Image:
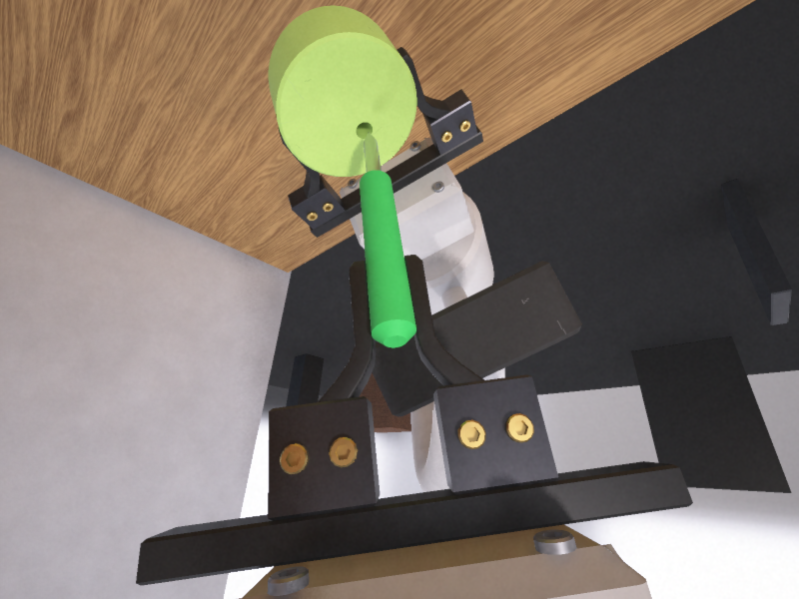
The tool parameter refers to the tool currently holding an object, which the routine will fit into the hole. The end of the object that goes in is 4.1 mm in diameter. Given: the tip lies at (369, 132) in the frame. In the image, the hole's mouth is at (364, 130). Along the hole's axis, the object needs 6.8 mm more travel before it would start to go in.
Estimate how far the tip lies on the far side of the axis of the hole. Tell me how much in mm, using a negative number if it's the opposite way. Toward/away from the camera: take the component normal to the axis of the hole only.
-3.1
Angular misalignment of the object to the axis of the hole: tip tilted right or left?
right
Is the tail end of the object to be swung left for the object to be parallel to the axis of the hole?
no
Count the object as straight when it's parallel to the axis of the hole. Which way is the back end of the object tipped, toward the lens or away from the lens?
Toward the lens
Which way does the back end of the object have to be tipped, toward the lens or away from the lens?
Away from the lens
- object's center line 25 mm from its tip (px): (375, 182)
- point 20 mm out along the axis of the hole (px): (382, 168)
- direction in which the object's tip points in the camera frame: [-0.12, -0.80, 0.59]
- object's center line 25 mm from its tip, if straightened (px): (394, 185)
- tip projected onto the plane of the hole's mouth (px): (363, 120)
